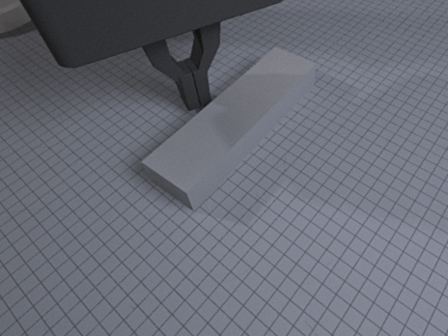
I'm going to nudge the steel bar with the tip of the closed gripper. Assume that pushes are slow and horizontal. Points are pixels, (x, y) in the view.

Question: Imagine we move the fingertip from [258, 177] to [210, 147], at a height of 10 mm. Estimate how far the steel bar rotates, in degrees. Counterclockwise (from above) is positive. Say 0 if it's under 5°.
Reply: -20
